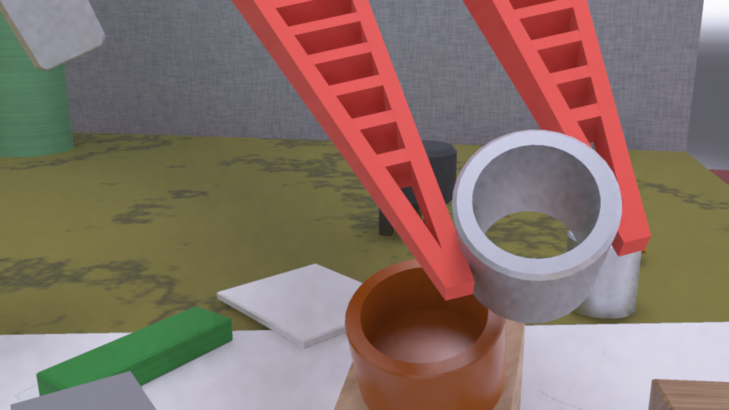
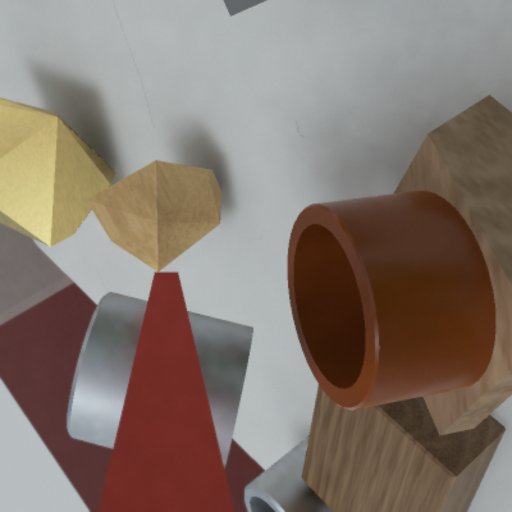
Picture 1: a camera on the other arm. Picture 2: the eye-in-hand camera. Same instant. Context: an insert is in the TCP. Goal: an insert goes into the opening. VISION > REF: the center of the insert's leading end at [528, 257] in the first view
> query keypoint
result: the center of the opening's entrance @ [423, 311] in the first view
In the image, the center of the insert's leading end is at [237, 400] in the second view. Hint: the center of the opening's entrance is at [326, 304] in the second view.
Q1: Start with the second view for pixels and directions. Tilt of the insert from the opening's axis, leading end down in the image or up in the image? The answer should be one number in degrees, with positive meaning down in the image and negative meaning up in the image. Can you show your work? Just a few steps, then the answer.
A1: Leading end at [237, 400]
20 mm back along its center line: [125, 371]
If it were straight, that would be at [123, 422]
The difference has a component of 48.8 px up in the image
At about 6.15 px/mm, that's 48.8 / 6.15 = 7.9 mm
Its back end leans asin(7.9 / 20) = 23° that way, so its leading end points down in the image
Answer: +23
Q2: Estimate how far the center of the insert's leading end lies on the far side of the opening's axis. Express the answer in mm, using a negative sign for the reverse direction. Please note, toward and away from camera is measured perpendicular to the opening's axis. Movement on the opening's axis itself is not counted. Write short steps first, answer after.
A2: The second view: leading end at [237, 400], opening at [326, 304]
The first view: leading end at [528, 257], opening at [423, 311]
Let g be the gap along the axis, d the offset away from the second view's camera, and s the offset downward in the second view
s ≈ 12.7 mm
In the second view it looks 18.0 mm out along the axis: 0.92 g + 0.39 d - 0.02 s = 18.0
In the first view it looks 20.9 mm across the axis (right is positive): 0.76 d + 0.64 s = 20.9
Solving: g = 12.7 mm, d = 16.8 mm
Answer: +16.8
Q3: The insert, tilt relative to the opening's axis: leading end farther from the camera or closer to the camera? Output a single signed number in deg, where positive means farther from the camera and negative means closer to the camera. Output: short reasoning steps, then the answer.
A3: If it were straight, the insert would be seen about 74° from end-on
It's seen about 88° from end-on
Its back end leans 88 - 74 = 14° farther from the camera, so its leading end points closer to the camera
Answer: -14
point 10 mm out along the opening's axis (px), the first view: [419, 276]
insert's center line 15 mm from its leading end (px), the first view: [531, 228]
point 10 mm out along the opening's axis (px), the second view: [268, 314]
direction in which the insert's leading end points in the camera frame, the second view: [0.97, 0.21, -0.12]
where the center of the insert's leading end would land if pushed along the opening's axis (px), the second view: [305, 388]
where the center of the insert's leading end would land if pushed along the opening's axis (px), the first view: [527, 303]
